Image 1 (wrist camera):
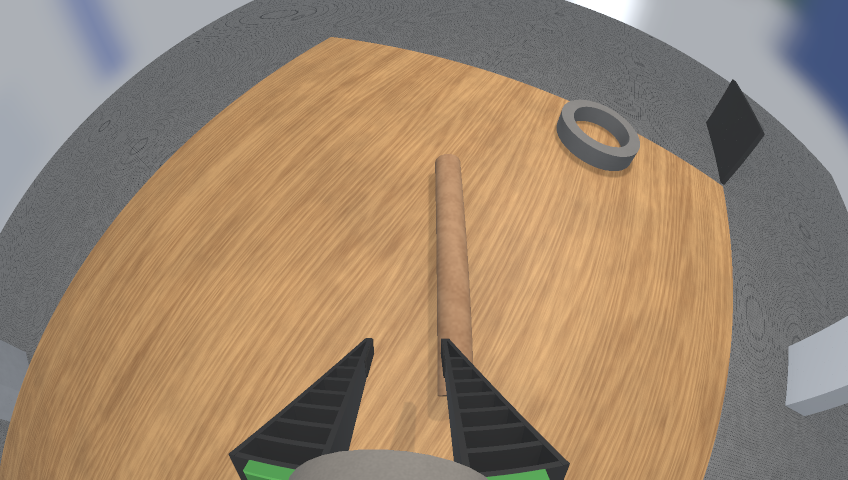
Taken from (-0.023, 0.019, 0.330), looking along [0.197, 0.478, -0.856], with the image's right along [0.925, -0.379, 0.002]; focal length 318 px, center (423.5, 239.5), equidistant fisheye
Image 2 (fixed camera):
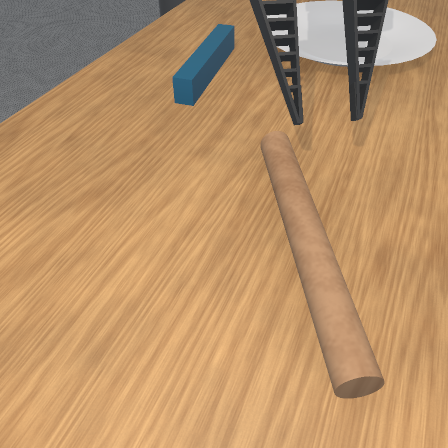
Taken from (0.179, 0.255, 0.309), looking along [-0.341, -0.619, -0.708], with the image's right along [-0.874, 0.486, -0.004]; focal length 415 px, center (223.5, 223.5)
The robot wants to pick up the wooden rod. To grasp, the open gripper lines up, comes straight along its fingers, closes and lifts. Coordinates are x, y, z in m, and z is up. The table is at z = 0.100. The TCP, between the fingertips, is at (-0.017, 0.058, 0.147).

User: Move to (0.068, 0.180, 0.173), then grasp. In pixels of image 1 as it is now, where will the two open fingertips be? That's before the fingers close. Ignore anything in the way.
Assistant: (428, 138) and (479, 138)

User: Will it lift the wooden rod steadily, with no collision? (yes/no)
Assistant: no

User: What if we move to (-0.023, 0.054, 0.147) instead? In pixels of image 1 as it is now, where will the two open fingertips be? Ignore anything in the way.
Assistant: (366, 356) and (434, 357)

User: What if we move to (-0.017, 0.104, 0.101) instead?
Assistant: (363, 304) and (414, 304)

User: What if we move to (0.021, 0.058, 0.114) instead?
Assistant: (432, 336) and (487, 334)

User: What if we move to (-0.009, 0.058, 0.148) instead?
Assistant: (385, 341) and (452, 340)

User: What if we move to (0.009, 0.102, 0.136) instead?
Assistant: (391, 276) and (449, 276)

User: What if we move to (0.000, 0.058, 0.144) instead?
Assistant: (399, 337) and (465, 336)

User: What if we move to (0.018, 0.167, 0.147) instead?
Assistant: (372, 192) and (424, 192)
